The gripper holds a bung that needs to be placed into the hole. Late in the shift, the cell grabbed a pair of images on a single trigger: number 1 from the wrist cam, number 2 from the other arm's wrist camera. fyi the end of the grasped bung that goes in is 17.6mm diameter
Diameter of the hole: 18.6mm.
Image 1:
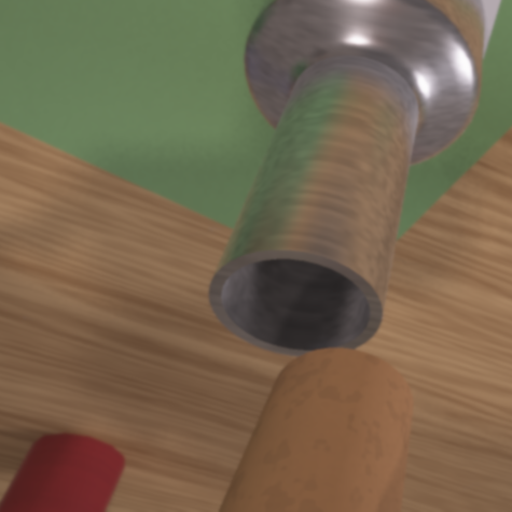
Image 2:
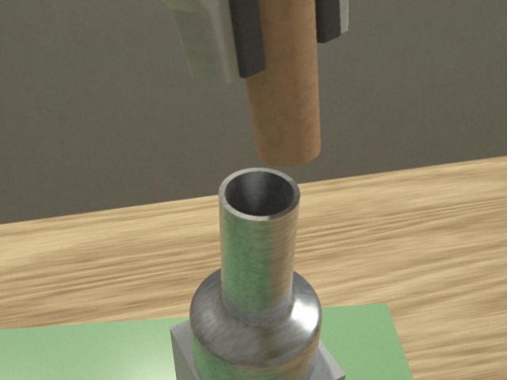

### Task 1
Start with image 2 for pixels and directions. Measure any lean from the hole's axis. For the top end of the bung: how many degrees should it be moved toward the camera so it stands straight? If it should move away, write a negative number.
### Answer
+8°

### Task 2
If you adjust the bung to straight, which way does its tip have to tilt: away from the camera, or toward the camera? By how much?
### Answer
Away from the camera, 8 degrees

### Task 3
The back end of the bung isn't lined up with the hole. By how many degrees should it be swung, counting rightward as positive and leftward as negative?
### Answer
+9°

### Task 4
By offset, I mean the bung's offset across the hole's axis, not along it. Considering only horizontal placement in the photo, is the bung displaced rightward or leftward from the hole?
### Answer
It's displaced rightward.

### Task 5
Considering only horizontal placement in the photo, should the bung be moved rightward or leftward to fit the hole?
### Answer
It should be moved leftward.

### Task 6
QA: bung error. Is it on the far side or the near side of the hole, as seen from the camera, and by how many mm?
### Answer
Far side, 3.9 mm

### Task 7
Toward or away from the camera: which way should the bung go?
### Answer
Toward the camera
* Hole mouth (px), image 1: (296, 307)
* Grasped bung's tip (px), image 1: (343, 401)
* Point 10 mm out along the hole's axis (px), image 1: (275, 379)
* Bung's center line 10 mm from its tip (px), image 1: (322, 477)
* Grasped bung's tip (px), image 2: (288, 151)
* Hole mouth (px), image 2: (259, 192)
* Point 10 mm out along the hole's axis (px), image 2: (260, 162)
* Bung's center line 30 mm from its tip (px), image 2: (276, 36)
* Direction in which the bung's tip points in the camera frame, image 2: [0.13, 0.85, 0.51]
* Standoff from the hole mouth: 11.2 mm
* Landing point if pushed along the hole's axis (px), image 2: (286, 184)
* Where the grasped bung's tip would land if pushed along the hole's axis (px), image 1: (360, 319)
